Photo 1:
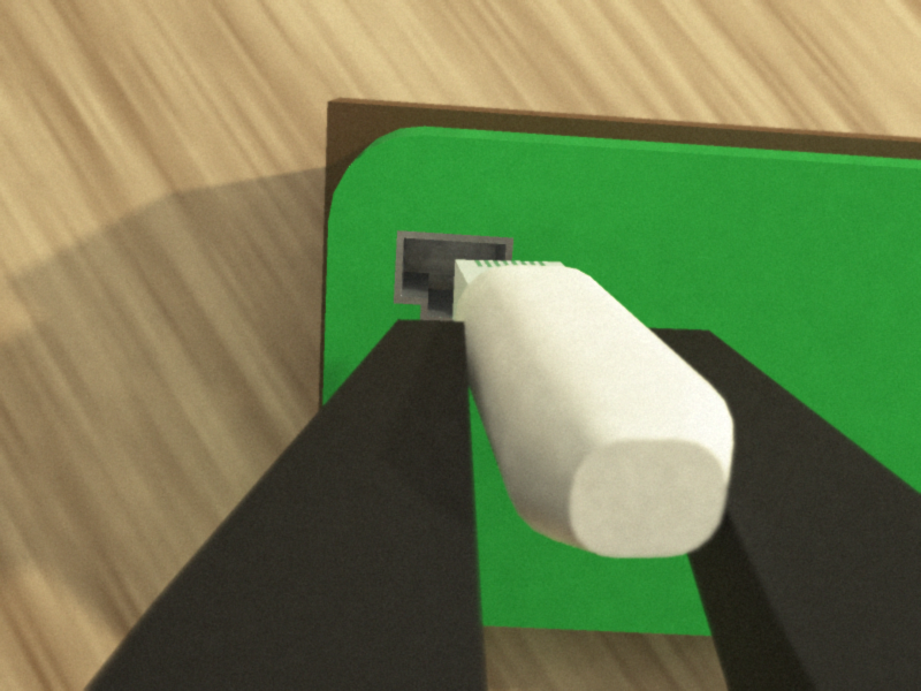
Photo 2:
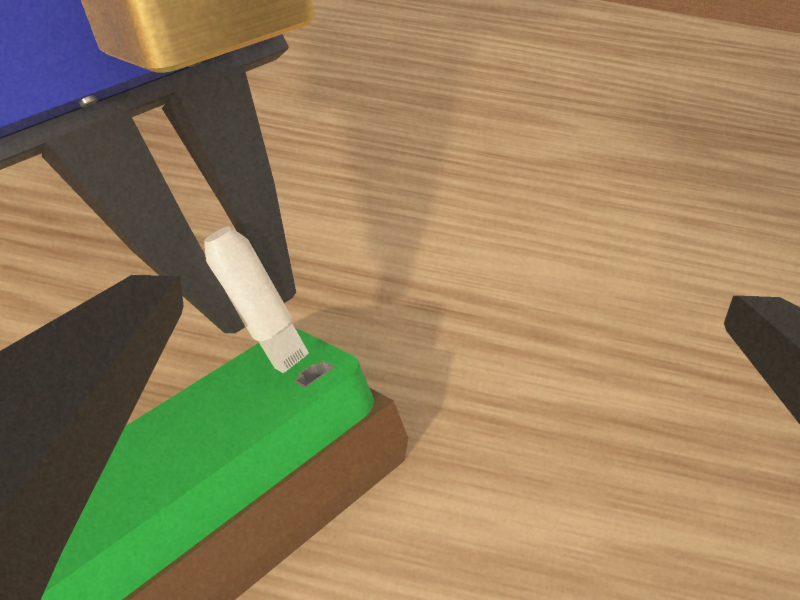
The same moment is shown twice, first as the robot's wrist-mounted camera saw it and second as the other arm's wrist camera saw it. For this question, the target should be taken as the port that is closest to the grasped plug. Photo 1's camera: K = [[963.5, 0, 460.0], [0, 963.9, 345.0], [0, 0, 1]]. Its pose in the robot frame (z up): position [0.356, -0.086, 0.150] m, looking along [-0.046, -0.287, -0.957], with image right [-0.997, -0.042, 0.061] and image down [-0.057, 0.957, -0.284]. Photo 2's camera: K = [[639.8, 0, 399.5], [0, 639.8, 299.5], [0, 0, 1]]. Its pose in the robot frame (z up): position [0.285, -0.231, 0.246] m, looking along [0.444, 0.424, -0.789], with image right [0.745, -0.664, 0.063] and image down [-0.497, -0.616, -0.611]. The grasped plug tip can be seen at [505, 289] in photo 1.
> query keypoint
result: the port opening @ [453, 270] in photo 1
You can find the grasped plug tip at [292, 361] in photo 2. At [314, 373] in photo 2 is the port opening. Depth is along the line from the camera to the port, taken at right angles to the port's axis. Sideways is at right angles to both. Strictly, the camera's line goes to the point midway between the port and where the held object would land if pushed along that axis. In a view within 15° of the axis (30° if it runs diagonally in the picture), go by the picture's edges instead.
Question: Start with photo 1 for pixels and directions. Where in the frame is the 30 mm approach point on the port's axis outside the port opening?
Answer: [460, 337]
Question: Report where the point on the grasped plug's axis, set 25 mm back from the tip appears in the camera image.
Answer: [551, 356]
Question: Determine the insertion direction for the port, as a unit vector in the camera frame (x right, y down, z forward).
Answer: [-0.03, -0.27, 0.96]
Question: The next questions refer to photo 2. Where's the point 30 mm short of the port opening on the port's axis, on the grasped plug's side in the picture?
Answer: [283, 305]
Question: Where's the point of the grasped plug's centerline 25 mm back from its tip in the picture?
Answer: [259, 305]
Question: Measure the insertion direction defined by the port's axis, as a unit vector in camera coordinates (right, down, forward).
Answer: [0.30, 0.85, 0.44]
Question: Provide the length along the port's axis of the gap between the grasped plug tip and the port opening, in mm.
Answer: 9.6
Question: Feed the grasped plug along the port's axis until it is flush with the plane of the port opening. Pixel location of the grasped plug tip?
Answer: [302, 382]
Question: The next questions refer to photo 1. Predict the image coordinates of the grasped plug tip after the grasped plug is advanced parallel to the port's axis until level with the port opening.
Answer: [500, 272]
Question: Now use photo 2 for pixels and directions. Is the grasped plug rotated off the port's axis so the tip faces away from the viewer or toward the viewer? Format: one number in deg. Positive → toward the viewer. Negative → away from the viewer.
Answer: -1
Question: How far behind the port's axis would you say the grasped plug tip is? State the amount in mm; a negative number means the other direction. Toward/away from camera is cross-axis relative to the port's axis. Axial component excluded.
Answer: -1.9
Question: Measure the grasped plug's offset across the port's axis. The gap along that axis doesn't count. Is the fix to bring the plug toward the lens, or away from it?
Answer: Away from the lens, 1.9 mm.
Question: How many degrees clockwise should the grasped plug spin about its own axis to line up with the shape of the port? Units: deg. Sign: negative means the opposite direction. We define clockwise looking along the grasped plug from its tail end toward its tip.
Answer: 1
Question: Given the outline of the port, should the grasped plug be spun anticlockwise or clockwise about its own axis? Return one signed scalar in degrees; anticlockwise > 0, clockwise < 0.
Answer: -1
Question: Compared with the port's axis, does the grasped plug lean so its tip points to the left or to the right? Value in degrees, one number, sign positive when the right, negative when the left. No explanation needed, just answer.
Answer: 5
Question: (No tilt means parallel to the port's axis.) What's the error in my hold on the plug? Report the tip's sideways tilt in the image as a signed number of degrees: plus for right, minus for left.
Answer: 5°
